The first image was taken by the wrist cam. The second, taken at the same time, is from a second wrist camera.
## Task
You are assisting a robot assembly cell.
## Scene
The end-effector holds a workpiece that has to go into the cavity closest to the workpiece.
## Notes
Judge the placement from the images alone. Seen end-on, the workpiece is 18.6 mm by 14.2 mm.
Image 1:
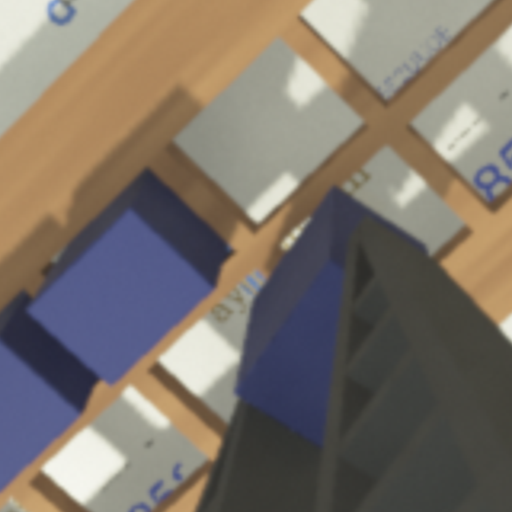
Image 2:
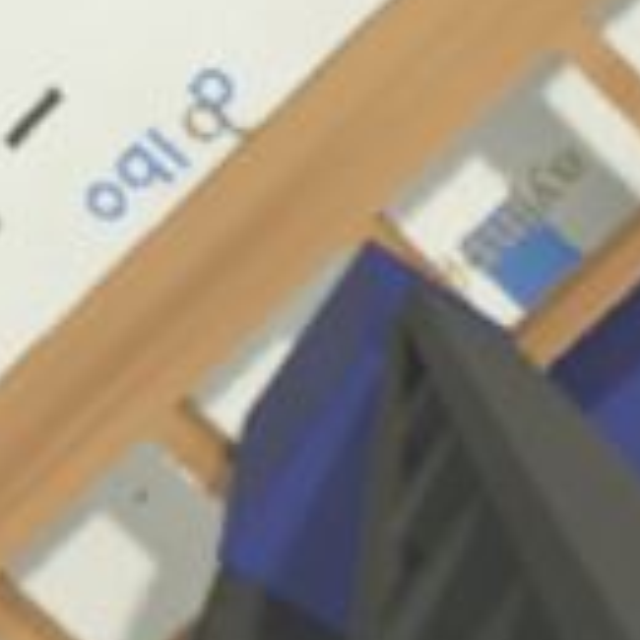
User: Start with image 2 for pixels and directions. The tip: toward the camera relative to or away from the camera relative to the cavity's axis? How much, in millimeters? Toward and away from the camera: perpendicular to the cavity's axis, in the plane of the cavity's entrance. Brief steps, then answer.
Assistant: Image 2: tip at x=377, y=371, cavity at x=325, y=393
Image 1: tip at x=338, y=272, cavity at x=373, y=242
Let g be the gap along the axis, d the offset away from image 2's camera, and s the offset to the right in image 2
s ≈ 4.2 mm
In image 2 it looks -2.1 mm out along the axis: 0.34 g + 0.94 d - 0.03 s = -2.1
In image 1 it looks 3.7 mm out along the axis: 0.31 g - 0.95 d - 0.06 s = 3.7
Solving: g = 3.0 mm, d = -3.2 mm
So: Toward, 3.2 mm

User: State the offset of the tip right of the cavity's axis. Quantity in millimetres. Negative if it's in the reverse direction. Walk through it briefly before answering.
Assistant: Tip at x=377, y=371, cavity at x=325, y=393
Gap along the axis ≈ 3.1 mm
Pushed straight in, it lands at x=377, y=359
Its miss has a component of 50.4 px right
Scale that way ≈ 11.93 px/mm
Offset = 50.4 / 11.93 = 4.2 mm
So: 4.2

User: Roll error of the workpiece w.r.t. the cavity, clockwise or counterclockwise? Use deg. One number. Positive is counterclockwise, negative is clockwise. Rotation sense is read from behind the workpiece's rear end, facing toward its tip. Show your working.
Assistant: Across its tip, its midline runs from x=305, y=325 to x=448, y=417
Matched to the cavity, that would run from x=316, y=313 to x=437, y=429
So it's rolled about 11° counterclockwise
So: 11

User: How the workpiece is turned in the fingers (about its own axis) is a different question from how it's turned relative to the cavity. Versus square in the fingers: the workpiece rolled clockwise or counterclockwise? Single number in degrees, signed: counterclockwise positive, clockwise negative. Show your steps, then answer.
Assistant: Across its tip, its midline runs from x=305, y=325 to x=448, y=417
Square in the fingers, that would run from x=305, y=325 to x=448, y=417
So it's rolled about 0°
So: 0
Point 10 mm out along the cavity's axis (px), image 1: x=373, y=267
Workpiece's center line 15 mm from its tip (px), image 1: x=337, y=314
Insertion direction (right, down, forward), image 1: [0.03, -0.28, 0.96]
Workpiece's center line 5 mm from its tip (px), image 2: x=376, y=392
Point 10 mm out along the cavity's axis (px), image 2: x=322, y=436
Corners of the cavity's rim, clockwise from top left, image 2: x=172, y=409, x=344, y=245, x=479, y=377, x=306, y=535
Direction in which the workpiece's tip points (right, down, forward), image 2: [0.02, -0.27, 0.96]
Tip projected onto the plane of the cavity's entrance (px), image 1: x=339, y=264
